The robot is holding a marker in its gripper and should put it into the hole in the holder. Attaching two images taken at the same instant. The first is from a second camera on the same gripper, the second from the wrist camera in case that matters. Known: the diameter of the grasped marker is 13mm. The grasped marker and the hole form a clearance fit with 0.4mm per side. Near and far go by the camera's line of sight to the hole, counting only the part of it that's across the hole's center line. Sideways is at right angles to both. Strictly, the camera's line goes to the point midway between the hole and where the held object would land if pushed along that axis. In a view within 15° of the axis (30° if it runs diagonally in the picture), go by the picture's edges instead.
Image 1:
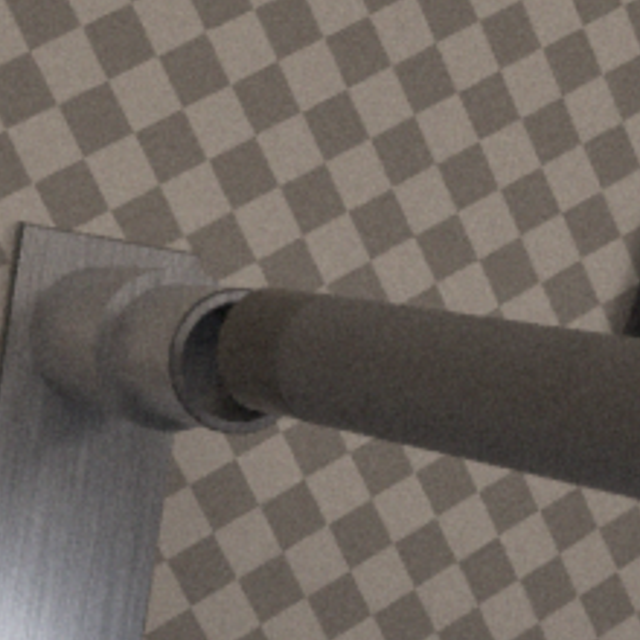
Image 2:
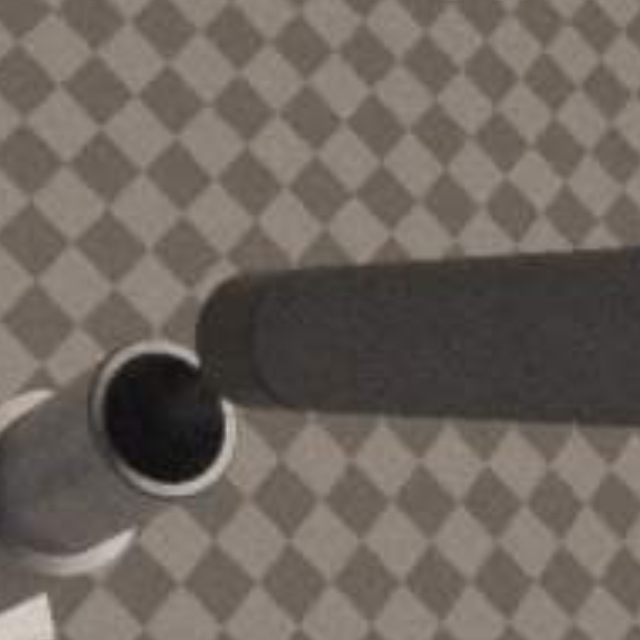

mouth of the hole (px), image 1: [240, 361]
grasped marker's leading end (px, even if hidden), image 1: [263, 347]
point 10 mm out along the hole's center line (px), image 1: [269, 366]
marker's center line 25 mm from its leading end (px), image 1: [419, 377]
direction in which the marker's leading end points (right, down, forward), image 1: [-0.64, -0.15, 0.75]
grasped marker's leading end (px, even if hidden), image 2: [249, 340]
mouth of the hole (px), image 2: [165, 417]
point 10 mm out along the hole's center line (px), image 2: [212, 389]
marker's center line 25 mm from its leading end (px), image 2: [402, 339]
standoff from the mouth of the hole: 15.5 mm
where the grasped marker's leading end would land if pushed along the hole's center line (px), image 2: [174, 386]
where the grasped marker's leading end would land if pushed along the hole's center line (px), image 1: [217, 341]

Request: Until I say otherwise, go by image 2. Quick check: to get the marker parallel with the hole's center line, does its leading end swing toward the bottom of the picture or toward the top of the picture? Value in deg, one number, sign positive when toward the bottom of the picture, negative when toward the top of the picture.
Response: +15.4

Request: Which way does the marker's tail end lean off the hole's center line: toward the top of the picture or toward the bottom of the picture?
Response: down

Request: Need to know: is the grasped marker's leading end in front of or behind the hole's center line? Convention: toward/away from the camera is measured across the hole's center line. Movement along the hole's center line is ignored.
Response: behind

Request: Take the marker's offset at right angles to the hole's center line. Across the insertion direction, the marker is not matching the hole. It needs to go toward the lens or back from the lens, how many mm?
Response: Toward the lens, 2.8 mm.

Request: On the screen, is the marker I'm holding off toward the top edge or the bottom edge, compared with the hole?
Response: top
